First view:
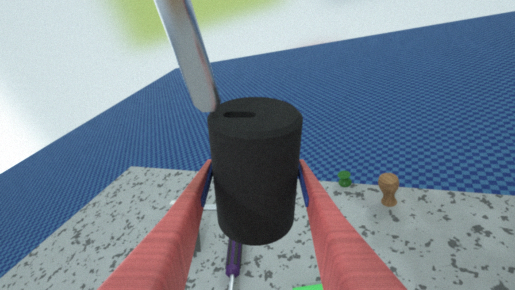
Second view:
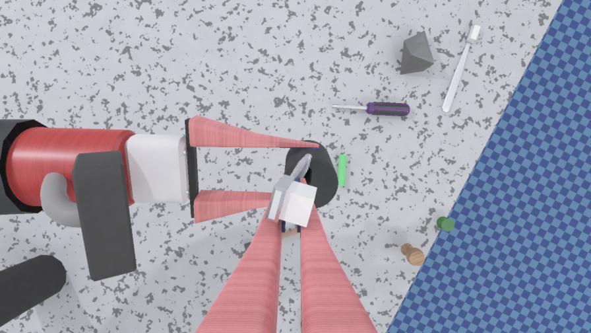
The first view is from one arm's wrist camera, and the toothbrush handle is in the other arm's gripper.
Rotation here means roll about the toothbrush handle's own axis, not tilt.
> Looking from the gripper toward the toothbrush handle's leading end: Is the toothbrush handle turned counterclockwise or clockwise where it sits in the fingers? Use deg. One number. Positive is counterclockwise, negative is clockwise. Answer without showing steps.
-15
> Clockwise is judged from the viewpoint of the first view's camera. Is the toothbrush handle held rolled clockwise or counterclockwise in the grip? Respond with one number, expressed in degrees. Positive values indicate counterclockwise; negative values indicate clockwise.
-15
